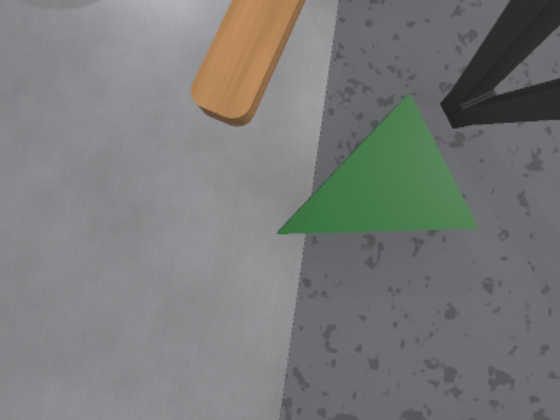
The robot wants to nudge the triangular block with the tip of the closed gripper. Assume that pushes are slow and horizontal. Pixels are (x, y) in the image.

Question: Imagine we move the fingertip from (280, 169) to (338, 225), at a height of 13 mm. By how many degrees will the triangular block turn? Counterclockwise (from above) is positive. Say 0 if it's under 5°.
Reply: 35
